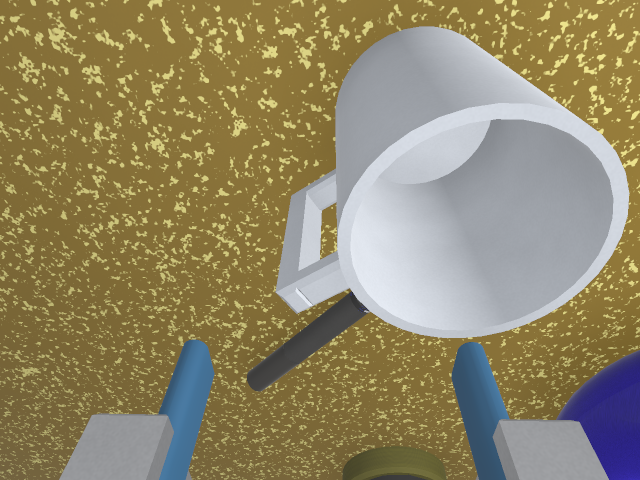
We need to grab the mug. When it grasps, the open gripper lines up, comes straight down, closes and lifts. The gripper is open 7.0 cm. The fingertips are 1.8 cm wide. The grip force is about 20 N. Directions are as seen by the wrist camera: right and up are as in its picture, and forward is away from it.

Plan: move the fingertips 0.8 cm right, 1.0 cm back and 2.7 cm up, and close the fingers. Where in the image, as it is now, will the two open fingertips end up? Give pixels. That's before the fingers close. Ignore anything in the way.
(233, 267) and (498, 268)

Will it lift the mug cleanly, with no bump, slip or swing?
No

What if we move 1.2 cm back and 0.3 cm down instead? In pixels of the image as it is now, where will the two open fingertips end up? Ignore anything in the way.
(200, 382) and (468, 385)

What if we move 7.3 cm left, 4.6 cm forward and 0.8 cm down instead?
(58, 347) and (232, 348)
